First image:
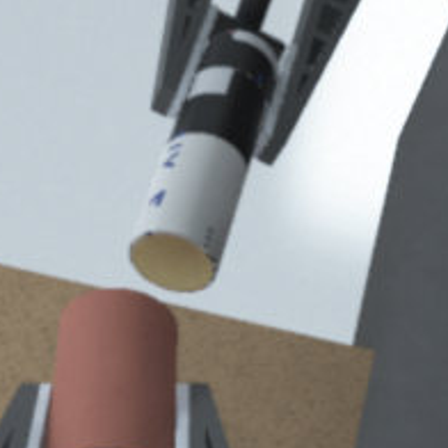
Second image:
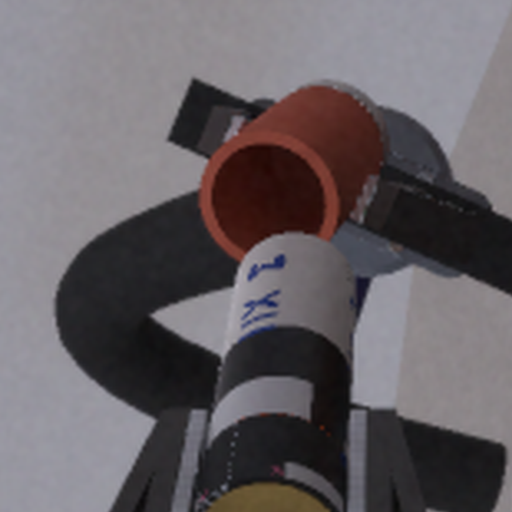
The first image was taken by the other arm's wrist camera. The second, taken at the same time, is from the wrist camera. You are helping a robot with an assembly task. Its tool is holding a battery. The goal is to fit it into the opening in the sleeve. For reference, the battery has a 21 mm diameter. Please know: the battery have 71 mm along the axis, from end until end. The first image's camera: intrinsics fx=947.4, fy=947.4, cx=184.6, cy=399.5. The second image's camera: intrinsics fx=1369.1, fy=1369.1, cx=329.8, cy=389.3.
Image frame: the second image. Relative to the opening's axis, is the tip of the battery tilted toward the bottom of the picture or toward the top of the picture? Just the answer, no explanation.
up

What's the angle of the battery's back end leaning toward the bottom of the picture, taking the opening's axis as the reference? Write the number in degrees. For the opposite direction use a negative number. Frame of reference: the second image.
10

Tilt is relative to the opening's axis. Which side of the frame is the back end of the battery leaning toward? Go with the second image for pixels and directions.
Right

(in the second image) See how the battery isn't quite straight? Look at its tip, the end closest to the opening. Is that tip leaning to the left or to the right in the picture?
Left

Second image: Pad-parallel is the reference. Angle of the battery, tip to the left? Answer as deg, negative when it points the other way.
0

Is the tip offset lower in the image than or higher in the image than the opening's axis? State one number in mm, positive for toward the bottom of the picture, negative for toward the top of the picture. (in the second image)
10.9

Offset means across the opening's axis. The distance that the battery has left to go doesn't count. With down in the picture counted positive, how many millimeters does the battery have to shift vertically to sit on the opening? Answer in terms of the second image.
-10.9 mm

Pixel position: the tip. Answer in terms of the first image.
(172, 263)

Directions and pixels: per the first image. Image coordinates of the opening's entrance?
(118, 328)

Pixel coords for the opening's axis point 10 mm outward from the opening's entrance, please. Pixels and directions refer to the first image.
(120, 295)

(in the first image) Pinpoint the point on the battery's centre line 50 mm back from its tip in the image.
(222, 115)

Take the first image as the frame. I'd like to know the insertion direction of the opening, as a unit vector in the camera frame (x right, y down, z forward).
[0.00, 0.80, -0.60]

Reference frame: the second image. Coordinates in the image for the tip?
(296, 285)

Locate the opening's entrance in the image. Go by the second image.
(268, 202)

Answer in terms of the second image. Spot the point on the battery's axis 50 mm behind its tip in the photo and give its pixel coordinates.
(278, 452)

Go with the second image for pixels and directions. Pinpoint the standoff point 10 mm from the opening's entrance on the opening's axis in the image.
(252, 217)

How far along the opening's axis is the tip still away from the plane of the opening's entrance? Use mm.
13.2 mm

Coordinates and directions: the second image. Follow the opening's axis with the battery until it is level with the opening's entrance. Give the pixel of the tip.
(314, 262)

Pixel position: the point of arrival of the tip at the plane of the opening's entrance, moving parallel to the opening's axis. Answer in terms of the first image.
(171, 307)
